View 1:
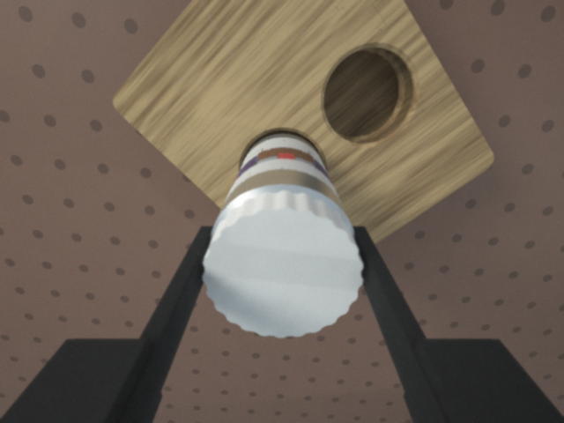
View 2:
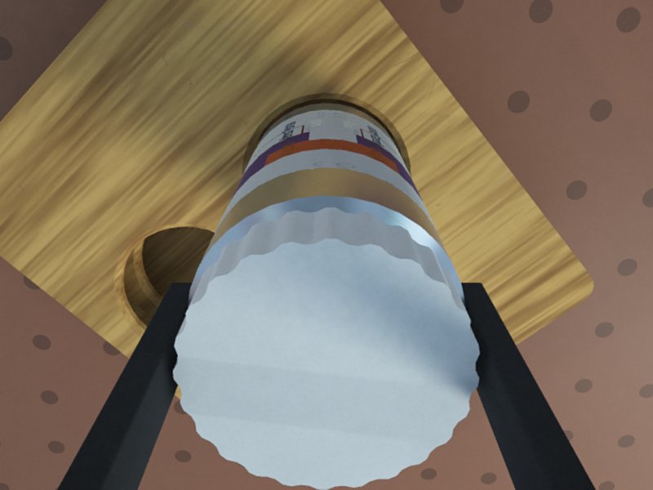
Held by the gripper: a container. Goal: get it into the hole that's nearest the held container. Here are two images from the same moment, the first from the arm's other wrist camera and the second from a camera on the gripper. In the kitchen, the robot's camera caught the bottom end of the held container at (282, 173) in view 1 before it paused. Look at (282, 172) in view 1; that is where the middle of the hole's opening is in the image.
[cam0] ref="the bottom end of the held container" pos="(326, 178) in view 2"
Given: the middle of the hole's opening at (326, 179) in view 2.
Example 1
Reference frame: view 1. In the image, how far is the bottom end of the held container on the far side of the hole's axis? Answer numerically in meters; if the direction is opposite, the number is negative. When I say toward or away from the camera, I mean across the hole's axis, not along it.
+0.0003
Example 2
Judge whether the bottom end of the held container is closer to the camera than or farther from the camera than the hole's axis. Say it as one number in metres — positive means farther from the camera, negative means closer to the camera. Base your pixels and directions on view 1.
+0.0003
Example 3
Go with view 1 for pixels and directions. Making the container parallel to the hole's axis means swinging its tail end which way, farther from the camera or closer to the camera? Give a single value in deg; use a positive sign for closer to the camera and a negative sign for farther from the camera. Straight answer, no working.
0
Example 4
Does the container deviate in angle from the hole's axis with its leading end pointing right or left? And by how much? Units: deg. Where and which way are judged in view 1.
0 deg
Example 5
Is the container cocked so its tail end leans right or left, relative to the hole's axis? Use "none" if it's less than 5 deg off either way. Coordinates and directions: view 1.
none
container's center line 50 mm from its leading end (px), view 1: (282, 207)
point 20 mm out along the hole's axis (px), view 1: (282, 183)
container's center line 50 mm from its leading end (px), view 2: (326, 242)
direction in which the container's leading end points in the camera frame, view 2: [0.00, -0.41, 0.91]
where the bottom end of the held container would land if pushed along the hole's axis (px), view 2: (326, 178)
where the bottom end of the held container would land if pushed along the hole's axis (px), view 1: (282, 173)
